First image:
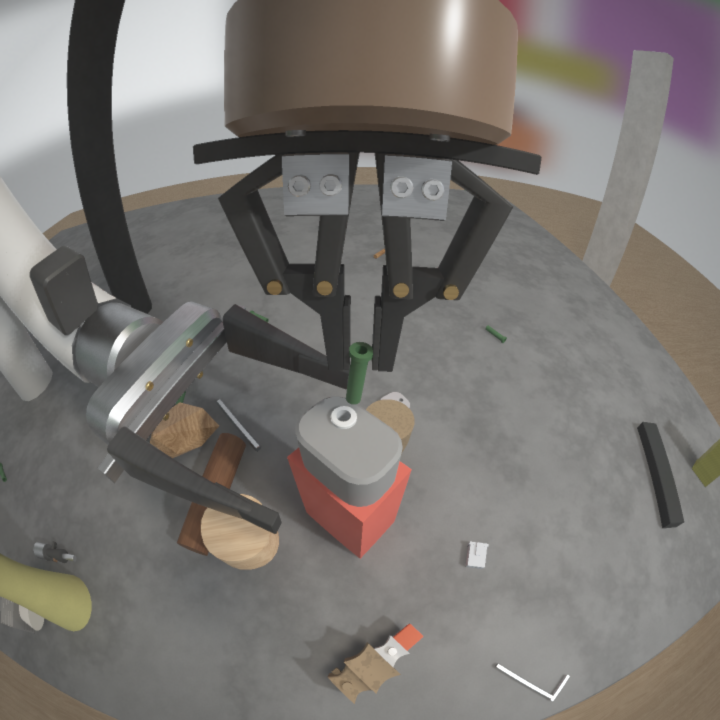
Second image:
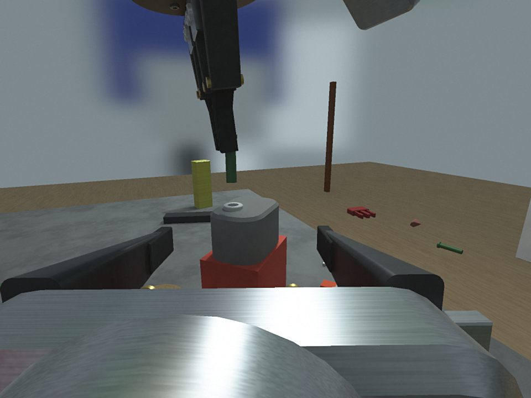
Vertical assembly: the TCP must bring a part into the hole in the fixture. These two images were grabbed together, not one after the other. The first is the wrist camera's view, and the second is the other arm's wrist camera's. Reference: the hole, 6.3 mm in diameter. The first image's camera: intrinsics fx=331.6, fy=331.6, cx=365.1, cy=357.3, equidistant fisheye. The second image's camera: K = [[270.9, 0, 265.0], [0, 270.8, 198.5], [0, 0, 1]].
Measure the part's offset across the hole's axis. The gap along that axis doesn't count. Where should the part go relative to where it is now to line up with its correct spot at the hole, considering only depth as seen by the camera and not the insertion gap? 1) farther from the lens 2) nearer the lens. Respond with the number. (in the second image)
2
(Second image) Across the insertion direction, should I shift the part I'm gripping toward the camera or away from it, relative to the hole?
I should shift it toward the camera.
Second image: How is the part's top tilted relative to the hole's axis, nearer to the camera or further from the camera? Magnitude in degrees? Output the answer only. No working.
further, 5.9 degrees
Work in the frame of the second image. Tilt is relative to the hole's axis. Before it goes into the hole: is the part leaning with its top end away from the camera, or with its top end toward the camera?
away
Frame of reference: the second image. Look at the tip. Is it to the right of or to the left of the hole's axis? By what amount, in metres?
0.000 m
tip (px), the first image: (353, 398)
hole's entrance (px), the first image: (343, 415)
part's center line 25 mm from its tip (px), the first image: (360, 353)
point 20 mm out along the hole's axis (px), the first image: (342, 384)
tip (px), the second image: (231, 182)
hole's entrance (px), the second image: (233, 204)
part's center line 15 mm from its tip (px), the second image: (230, 156)
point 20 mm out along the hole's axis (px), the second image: (231, 170)
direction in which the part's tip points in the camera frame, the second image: [0.01, 0.99, 0.16]
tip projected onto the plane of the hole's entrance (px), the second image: (232, 202)
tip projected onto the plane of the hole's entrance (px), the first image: (353, 416)
